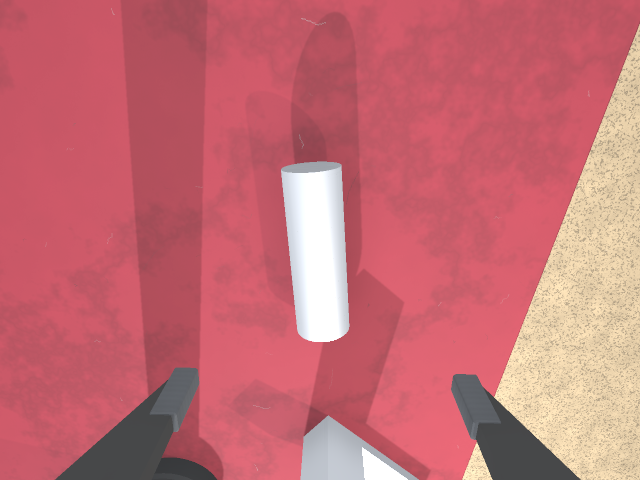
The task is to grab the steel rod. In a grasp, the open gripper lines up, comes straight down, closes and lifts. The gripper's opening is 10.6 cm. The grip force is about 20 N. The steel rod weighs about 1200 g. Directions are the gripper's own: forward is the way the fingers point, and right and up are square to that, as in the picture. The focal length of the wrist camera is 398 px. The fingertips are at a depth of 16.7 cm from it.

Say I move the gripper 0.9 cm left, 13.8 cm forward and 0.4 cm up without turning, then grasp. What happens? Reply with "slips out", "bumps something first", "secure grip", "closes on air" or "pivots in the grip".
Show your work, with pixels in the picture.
Open fingertips: (243, 247) and (386, 249)
Their height above the table: 0.8 cm
Way in: clear.
The fingers overlap it by 3.1 cm from their tips.
Width at the pads: 4.0 cm
Once gripped, the pads press on it head-on.
Weight: about 1200 g
Center of mass: (317, 252), 0.2 cm horizontally from the middle of where it's gripped
The pads can hold that.
Answer: secure grip

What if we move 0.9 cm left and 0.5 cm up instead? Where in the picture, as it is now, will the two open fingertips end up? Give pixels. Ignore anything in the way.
(175, 365) and (430, 371)

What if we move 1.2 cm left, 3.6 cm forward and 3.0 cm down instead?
(202, 377) and (401, 381)

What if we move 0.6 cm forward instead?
(203, 367) and (448, 373)

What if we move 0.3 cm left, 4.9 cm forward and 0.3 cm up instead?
(220, 310) and (420, 314)
